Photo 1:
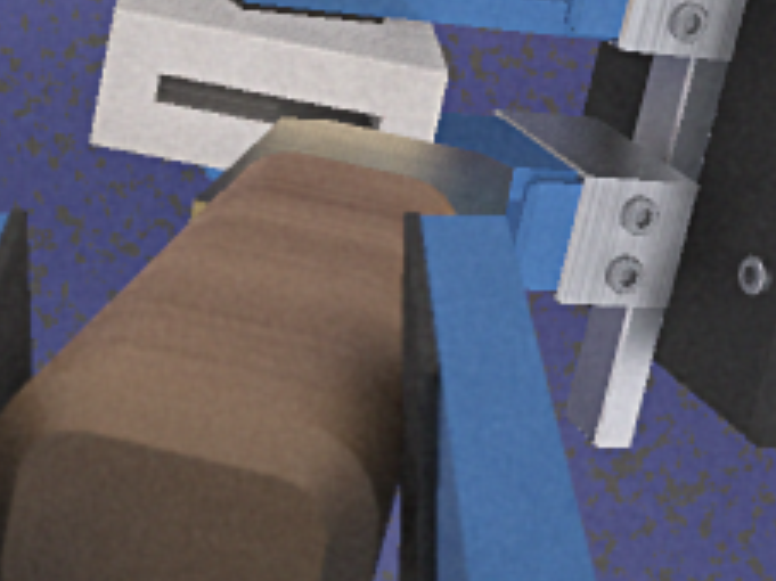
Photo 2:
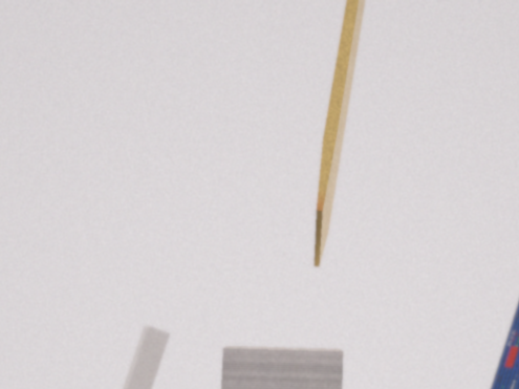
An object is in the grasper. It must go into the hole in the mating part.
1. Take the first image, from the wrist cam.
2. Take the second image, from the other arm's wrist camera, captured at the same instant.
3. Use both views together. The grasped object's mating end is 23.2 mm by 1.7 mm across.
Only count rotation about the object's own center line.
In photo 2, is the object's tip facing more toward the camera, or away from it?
Toward

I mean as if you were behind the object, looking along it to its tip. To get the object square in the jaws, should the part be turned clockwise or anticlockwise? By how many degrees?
11 deg anticlockwise

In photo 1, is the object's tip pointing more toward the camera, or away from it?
Away

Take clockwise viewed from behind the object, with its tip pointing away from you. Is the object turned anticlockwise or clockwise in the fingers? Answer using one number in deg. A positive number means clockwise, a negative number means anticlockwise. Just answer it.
11
